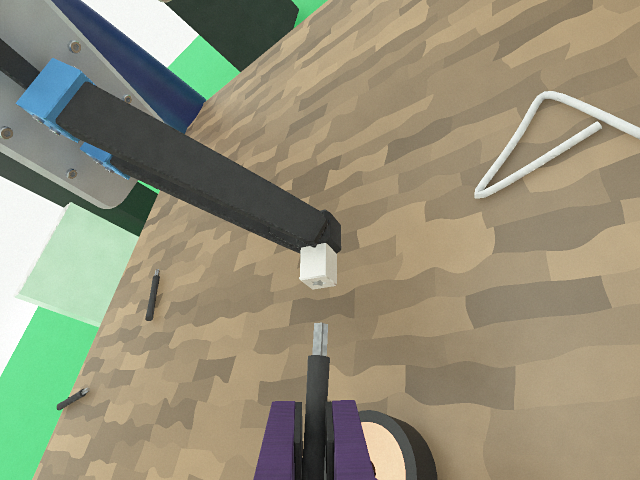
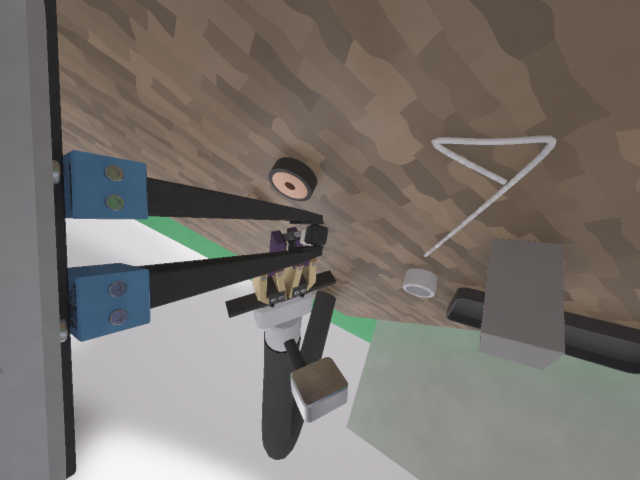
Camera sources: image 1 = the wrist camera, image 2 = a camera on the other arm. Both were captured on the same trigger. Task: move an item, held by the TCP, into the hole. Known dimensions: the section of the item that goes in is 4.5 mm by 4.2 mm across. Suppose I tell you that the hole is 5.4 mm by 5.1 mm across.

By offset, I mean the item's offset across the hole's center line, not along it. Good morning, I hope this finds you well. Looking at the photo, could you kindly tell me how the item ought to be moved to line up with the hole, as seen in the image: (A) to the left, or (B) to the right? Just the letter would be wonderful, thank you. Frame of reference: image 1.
A
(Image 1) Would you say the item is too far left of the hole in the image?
No
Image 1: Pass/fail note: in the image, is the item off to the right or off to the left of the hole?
Off to the right
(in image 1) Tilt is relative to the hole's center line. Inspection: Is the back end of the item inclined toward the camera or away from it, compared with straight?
The back end is inclined 1.7° away from the camera.
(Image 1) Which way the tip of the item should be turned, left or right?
It should be turned to the left.
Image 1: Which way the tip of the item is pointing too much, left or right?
It points too much to the right.
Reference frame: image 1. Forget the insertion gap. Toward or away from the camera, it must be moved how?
Toward the camera
